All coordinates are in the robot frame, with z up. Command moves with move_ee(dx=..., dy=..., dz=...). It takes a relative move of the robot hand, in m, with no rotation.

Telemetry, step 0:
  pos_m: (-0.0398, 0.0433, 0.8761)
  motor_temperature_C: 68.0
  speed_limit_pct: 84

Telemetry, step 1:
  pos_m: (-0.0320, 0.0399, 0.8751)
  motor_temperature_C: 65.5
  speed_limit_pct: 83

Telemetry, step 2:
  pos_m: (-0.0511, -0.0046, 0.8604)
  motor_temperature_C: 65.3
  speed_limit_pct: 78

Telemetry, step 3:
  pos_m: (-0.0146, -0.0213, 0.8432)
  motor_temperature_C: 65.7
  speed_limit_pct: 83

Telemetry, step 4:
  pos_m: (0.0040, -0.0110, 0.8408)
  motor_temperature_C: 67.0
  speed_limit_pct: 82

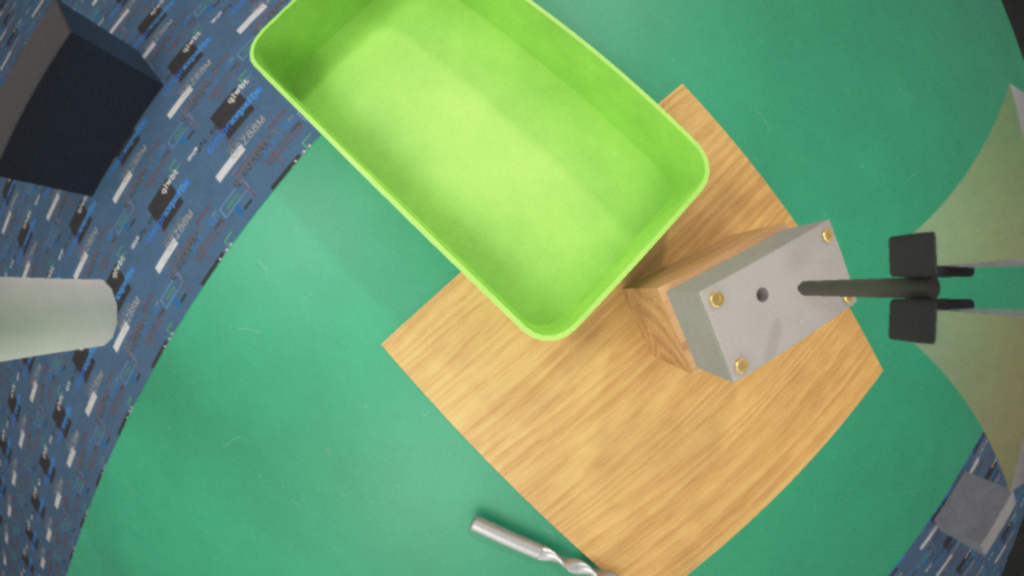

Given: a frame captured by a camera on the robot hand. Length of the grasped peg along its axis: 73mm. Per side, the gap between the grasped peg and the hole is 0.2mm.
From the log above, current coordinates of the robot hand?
(0.0040, -0.0110, 0.8408)
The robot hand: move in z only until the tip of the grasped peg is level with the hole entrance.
move_ee(dx=0.0000, dy=0.0000, dz=-0.0131)
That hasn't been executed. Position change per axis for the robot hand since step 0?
(0.0438, -0.0543, -0.0353)
